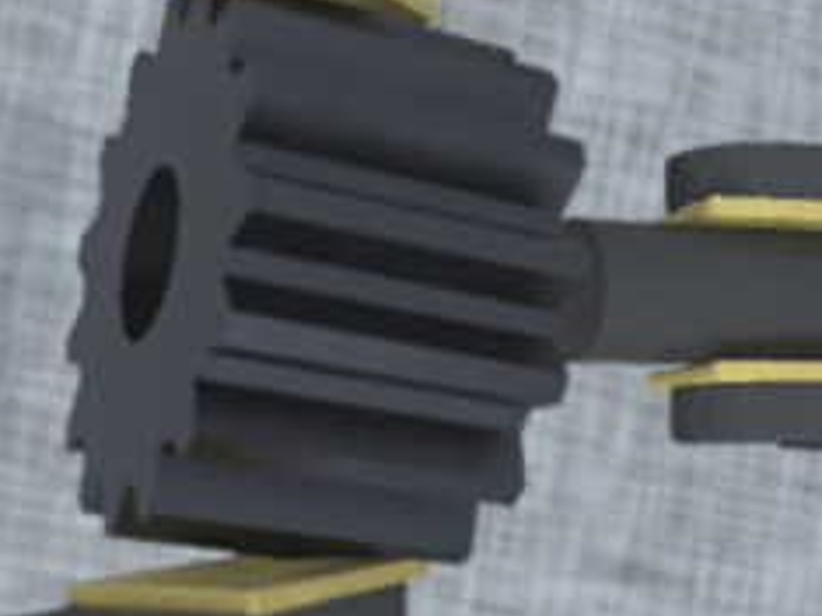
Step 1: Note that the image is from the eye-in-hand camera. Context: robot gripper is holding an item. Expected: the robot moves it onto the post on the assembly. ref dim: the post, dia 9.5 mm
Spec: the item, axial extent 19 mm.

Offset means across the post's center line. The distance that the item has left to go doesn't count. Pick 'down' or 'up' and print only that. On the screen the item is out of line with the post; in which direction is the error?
down
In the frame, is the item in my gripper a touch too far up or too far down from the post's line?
down
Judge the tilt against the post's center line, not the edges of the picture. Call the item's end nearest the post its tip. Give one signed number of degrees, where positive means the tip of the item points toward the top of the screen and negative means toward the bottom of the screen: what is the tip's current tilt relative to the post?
-8.4
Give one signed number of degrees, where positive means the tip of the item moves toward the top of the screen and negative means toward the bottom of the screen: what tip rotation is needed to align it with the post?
8.4
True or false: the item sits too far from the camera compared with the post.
False
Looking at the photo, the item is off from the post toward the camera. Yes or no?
Yes
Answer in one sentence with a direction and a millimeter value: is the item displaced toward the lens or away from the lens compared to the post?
It is displaced 2.0 mm toward the lens.
